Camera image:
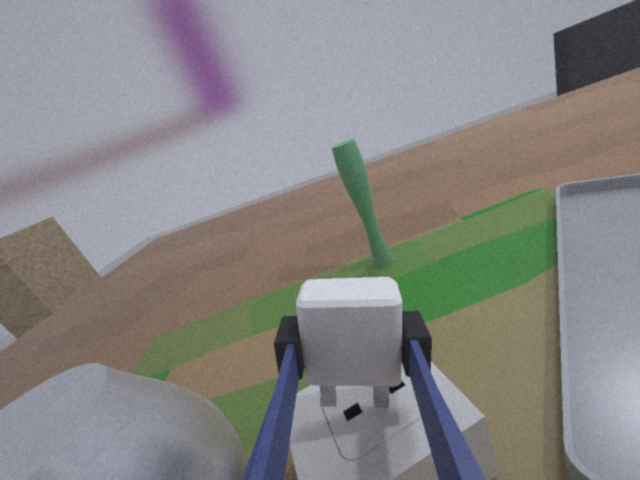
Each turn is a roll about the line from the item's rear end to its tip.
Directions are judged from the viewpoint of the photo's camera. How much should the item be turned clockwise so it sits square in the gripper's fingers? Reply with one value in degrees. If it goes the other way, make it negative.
-2
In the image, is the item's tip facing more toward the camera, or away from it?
Away
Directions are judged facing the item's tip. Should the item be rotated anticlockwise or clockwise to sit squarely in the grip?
Clockwise
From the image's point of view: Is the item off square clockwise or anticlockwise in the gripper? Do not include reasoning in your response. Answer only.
Clockwise
